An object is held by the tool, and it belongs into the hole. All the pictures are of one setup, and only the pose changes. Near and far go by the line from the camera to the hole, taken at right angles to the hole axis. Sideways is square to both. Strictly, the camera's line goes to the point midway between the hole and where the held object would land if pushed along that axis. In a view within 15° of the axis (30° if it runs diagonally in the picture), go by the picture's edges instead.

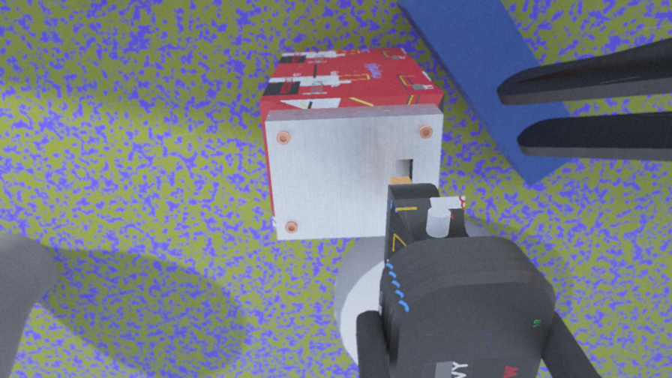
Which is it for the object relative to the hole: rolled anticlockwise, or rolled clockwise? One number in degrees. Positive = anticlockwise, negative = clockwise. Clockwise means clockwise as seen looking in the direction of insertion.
-2
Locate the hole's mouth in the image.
(403, 186)
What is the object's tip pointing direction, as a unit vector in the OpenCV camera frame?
[-0.09, -0.44, 0.89]

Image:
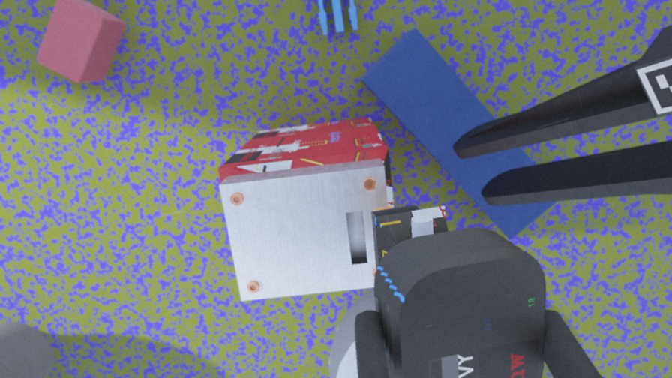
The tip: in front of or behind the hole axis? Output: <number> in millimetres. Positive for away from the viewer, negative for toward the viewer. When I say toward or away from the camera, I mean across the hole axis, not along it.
-4.3
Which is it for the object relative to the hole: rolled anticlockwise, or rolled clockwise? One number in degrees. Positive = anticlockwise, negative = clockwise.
-1
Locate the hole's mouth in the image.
(356, 238)
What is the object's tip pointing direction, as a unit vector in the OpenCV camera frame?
[-0.16, -0.25, 0.95]

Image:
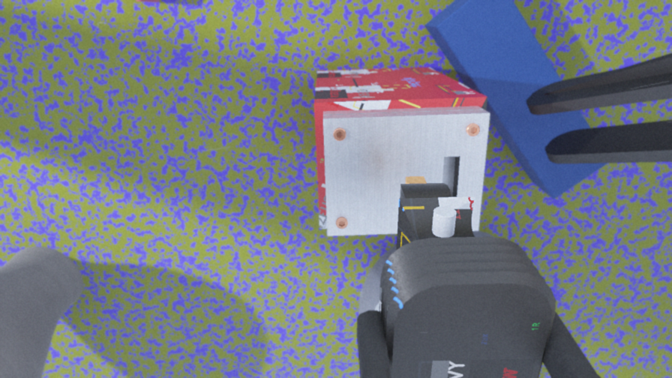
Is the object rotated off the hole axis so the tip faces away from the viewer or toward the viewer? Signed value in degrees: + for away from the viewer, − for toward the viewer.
-4
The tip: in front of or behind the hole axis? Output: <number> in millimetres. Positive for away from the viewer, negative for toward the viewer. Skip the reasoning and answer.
-10.4
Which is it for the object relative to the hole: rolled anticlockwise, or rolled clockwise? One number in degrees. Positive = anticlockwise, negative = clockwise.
-1
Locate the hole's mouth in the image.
(450, 182)
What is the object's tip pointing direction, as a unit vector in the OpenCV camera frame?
[-0.01, -0.44, 0.90]

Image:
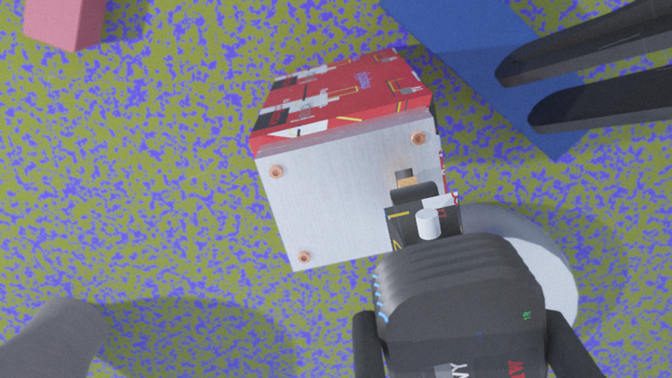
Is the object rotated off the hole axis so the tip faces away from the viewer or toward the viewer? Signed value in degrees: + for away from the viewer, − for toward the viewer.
0
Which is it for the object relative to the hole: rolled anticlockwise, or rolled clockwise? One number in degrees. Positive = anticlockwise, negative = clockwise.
0
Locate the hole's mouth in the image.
(408, 196)
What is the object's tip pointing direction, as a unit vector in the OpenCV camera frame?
[-0.01, -0.44, 0.90]

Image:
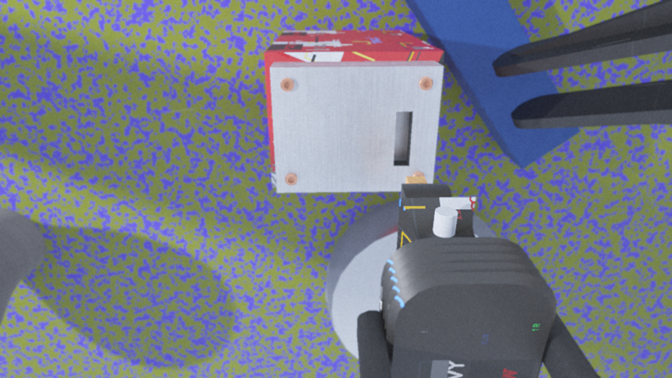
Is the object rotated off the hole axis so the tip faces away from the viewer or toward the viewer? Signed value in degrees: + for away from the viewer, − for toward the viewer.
-2
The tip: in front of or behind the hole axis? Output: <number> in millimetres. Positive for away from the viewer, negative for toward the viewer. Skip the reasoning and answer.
12.8
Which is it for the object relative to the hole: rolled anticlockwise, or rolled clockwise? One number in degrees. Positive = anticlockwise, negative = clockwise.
0
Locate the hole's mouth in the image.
(402, 139)
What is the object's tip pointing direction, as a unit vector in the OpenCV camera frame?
[-0.01, -0.44, 0.90]

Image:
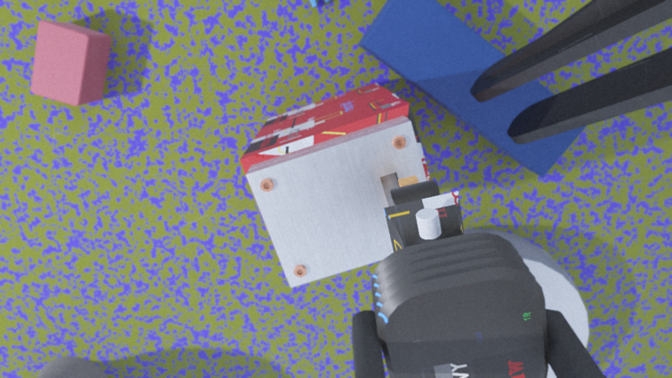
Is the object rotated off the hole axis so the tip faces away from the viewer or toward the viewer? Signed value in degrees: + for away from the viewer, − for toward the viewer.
-7
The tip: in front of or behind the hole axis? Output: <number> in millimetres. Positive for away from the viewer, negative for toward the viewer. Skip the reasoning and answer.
-1.1
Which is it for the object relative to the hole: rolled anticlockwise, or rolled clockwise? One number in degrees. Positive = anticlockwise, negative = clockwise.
-4
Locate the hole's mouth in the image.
(395, 201)
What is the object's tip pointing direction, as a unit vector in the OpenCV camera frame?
[-0.01, -0.44, 0.90]

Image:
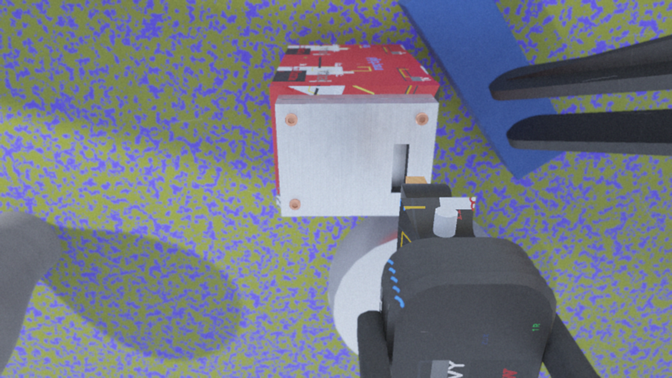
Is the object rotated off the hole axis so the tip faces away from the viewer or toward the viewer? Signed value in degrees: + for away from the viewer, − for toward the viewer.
0
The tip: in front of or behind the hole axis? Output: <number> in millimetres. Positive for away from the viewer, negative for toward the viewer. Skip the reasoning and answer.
0.0
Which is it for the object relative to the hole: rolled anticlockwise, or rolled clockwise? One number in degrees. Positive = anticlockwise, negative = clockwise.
0
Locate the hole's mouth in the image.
(399, 169)
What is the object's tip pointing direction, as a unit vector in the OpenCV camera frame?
[-0.01, -0.44, 0.90]

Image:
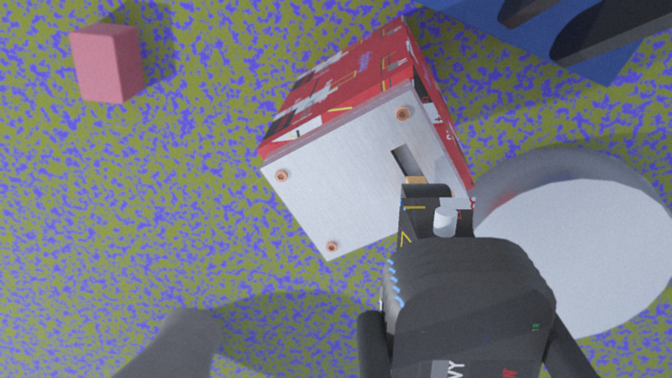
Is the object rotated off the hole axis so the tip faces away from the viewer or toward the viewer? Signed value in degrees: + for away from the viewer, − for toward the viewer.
3
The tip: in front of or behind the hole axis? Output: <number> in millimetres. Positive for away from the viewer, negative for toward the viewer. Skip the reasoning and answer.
6.3
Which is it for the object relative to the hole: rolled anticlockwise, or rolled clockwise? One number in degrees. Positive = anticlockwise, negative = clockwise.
-31
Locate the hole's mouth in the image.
(411, 171)
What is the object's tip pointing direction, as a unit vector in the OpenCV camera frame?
[-0.01, -0.44, 0.90]
